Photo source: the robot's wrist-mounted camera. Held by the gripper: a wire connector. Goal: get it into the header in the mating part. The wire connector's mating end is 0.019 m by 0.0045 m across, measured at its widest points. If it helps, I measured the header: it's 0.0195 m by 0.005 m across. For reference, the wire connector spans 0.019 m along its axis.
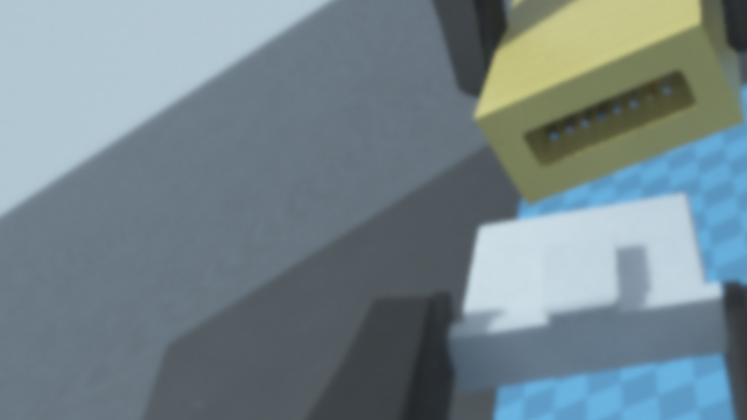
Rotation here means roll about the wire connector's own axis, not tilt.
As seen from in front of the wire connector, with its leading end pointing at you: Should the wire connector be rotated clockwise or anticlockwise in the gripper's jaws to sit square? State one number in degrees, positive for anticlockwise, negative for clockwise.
+8
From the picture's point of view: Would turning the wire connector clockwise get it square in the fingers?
Yes
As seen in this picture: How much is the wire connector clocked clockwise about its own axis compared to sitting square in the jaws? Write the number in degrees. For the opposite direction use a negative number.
-8
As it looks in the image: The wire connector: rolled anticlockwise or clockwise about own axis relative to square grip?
Anticlockwise
